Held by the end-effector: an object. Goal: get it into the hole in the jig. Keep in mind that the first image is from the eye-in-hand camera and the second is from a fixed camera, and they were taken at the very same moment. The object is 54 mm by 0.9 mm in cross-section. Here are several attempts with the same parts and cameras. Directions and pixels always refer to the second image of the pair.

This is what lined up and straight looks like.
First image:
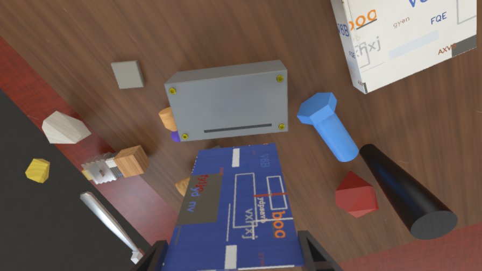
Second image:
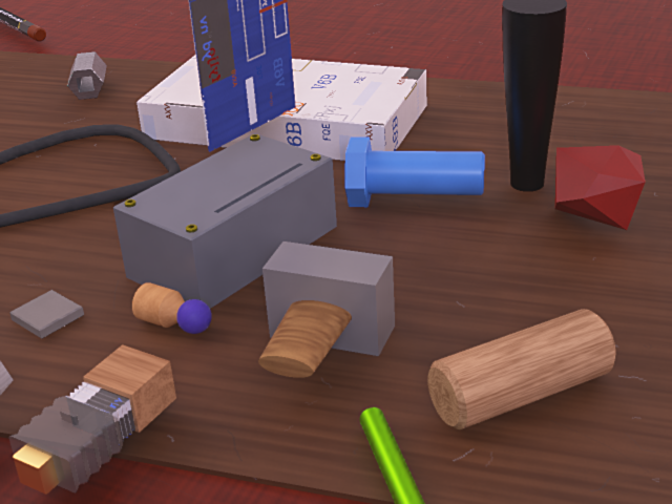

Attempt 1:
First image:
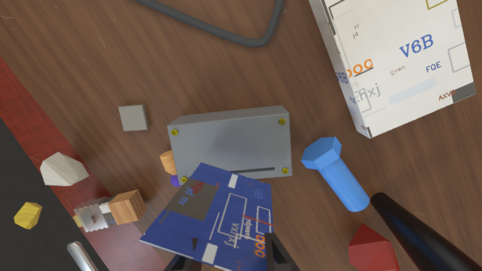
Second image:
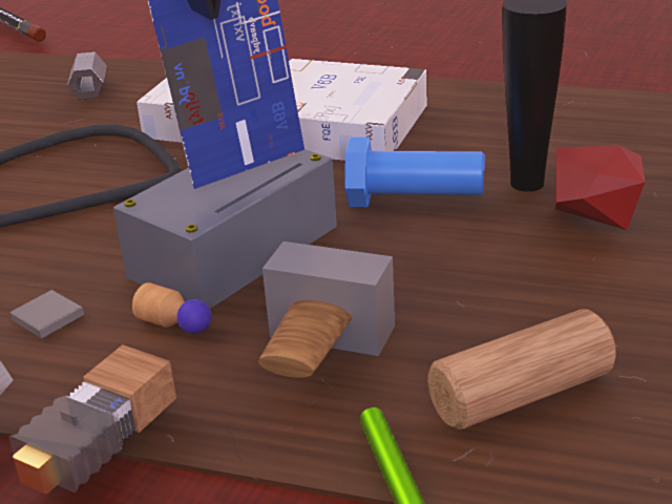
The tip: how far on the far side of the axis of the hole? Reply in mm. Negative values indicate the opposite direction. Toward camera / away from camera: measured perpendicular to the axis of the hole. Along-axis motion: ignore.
0.8
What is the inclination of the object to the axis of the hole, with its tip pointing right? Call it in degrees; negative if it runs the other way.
5.1
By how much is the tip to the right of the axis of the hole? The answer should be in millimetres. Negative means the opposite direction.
-3.4

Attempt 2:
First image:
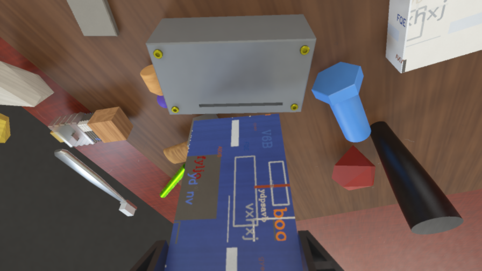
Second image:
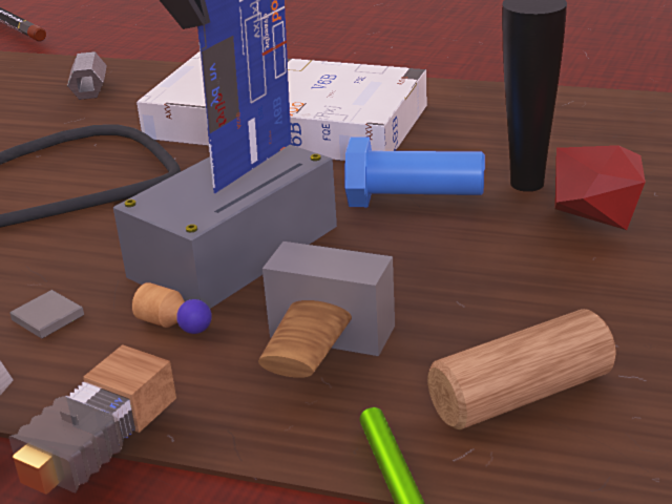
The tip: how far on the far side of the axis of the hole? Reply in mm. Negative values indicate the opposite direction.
-2.9
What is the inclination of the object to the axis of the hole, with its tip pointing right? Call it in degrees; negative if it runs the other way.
-1.8
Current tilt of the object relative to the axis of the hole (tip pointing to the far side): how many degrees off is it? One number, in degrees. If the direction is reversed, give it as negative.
2.2
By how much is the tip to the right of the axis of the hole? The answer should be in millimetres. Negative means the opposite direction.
-1.6

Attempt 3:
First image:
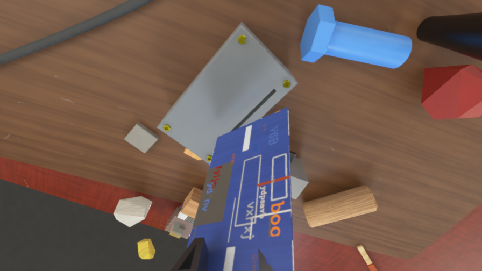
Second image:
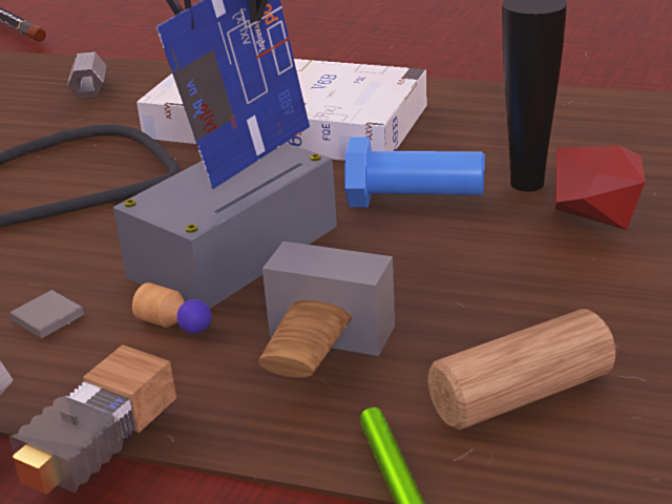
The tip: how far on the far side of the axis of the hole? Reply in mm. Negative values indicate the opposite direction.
2.2
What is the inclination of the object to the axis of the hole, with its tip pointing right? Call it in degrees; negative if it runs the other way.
7.7
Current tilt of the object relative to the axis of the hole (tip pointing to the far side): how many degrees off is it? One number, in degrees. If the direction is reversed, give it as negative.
15.3
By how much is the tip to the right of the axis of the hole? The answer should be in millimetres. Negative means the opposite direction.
2.2

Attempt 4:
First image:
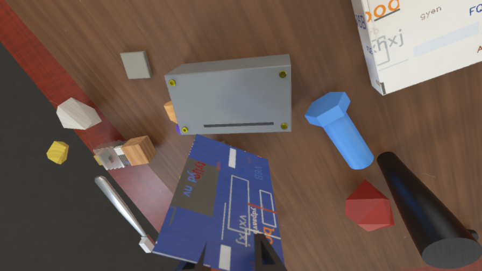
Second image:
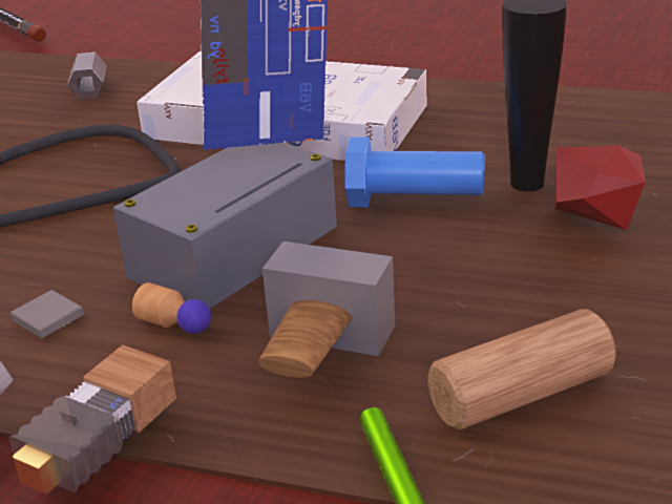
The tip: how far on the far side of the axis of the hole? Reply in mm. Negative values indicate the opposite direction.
-4.4
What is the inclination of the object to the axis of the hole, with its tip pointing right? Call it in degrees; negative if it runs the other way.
-5.8
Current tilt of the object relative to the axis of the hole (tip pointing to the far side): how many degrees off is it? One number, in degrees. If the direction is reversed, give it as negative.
-5.7
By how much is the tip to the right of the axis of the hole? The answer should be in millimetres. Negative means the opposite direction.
3.9
